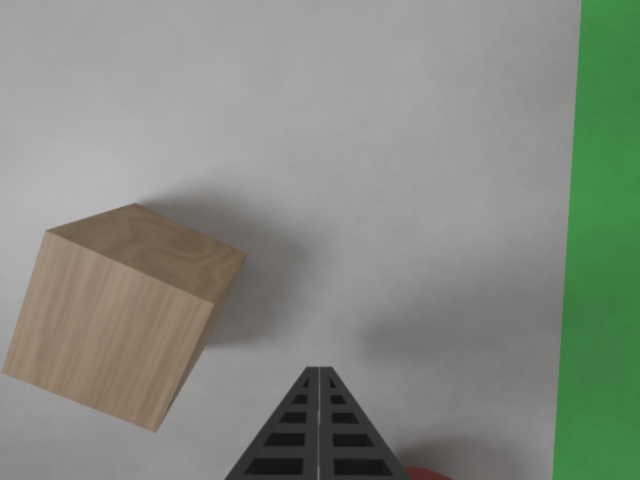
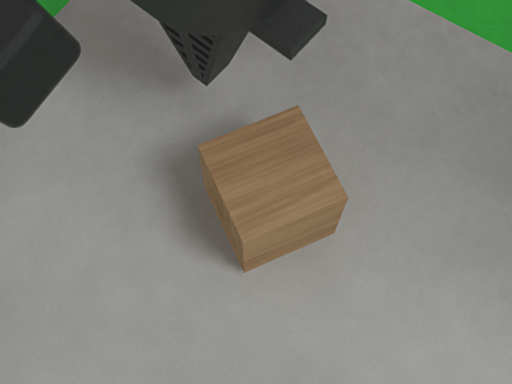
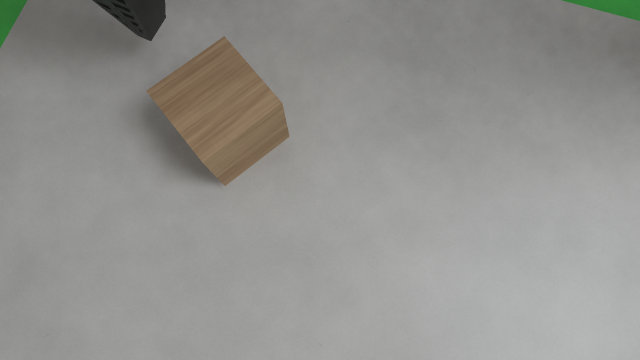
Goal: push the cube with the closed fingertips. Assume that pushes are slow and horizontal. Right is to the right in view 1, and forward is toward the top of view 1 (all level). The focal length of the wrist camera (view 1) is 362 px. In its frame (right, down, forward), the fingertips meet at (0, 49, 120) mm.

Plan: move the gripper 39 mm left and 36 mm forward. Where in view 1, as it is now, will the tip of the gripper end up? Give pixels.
(193, 285)

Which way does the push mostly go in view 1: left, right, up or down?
left

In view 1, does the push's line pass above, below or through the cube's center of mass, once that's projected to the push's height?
Above it

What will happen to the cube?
It slides, and turns counterclockwise by about 30° (seen from above).
